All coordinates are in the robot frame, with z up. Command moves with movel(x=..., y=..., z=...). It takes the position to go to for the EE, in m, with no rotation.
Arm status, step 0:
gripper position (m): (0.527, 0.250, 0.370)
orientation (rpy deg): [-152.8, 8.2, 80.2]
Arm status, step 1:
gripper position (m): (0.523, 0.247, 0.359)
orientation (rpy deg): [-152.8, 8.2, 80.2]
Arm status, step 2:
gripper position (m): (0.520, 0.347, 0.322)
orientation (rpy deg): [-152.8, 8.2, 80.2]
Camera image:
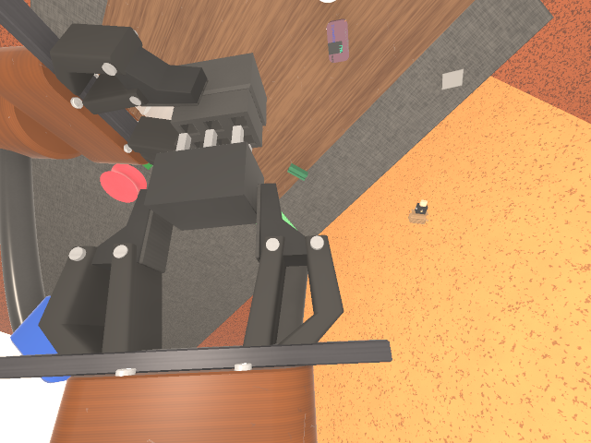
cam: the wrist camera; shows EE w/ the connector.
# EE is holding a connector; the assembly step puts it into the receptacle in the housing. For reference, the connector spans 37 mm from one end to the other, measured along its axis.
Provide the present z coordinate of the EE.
0.322
